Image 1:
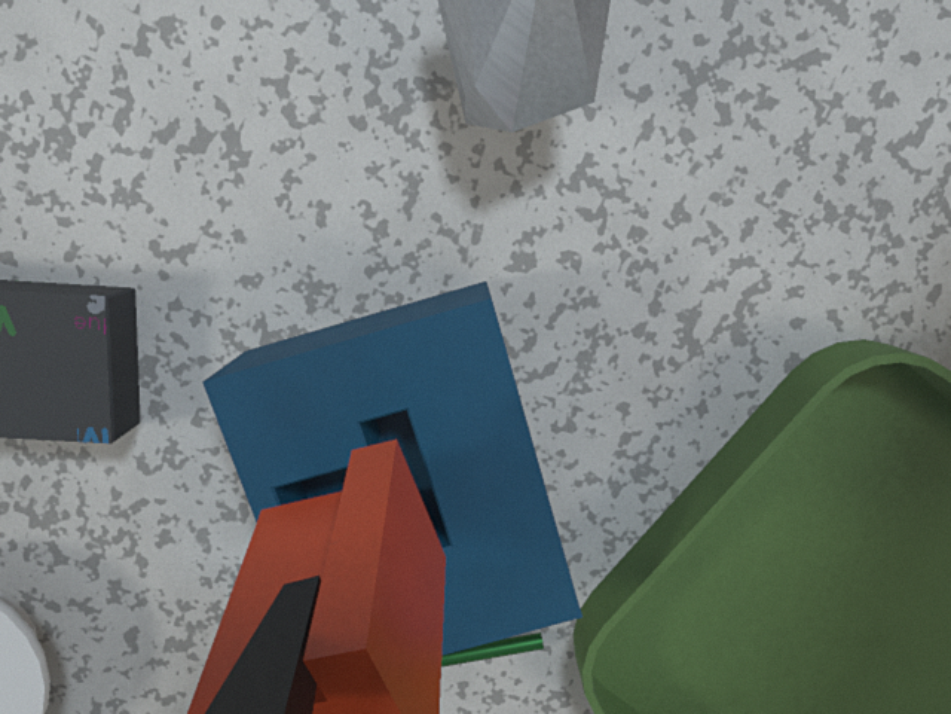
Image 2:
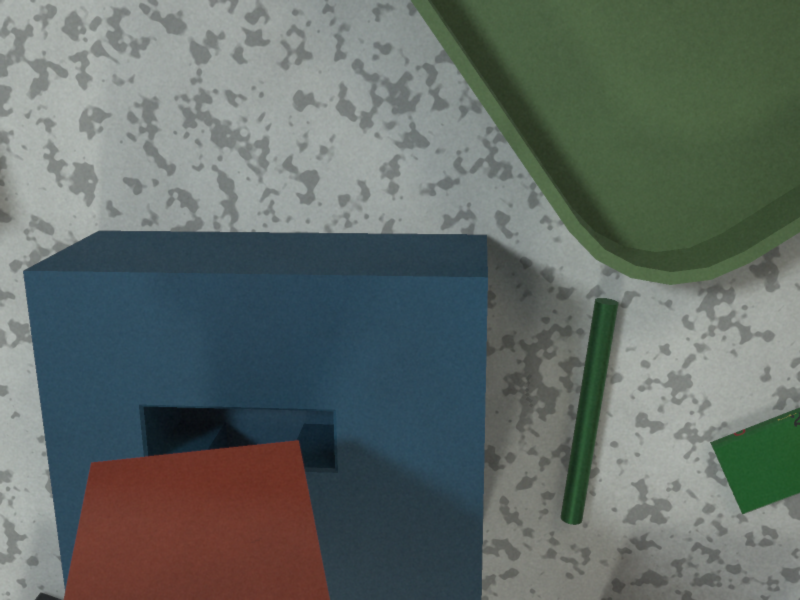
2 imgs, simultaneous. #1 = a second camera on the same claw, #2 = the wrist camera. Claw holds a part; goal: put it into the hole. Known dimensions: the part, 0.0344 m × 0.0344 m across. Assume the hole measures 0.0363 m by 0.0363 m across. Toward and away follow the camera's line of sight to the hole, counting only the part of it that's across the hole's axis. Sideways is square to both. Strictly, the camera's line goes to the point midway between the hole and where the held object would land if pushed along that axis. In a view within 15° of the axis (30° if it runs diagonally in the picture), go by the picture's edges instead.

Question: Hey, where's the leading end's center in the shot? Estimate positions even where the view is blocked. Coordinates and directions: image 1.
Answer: (347,518)

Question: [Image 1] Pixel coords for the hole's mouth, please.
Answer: (357,500)

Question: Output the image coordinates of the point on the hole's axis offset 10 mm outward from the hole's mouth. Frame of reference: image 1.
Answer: (350,518)

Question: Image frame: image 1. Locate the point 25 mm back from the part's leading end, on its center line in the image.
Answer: (328,609)

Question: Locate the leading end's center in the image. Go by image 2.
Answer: (205,535)

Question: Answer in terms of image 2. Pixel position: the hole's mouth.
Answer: (242,497)

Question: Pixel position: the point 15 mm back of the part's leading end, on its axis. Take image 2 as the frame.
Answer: (206,591)

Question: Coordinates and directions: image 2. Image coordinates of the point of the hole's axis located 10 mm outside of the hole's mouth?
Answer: (228,524)

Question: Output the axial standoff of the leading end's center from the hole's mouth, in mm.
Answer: 15.7 mm

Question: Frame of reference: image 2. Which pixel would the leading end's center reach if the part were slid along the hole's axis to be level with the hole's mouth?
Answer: (229,492)

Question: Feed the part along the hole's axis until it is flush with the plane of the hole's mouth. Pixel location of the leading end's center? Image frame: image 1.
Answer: (357,489)

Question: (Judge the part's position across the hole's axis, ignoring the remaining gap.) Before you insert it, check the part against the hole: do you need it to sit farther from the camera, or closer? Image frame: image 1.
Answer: Farther

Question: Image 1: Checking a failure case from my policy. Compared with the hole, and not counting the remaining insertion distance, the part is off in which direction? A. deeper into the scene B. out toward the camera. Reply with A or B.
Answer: B

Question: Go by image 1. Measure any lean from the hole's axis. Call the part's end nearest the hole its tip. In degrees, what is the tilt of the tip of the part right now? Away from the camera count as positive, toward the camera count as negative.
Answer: -17°
